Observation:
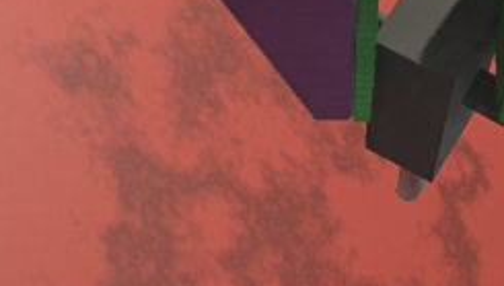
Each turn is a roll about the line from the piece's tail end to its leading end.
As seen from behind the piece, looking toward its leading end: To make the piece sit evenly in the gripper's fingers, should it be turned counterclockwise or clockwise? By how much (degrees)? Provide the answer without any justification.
counterclockwise, 30°

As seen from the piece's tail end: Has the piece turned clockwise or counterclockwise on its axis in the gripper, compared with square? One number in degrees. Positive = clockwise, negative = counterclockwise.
+30
